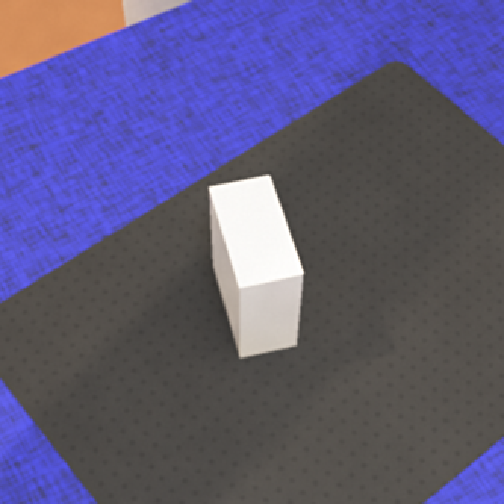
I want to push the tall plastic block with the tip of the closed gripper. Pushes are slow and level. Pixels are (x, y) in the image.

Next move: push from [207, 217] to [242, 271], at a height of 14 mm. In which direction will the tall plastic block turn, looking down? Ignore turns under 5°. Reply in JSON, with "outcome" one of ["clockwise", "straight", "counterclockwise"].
{"outcome": "straight"}

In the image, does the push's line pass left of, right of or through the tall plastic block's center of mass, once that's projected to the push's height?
Through it

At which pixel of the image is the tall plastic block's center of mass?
[254, 269]

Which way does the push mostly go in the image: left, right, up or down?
down
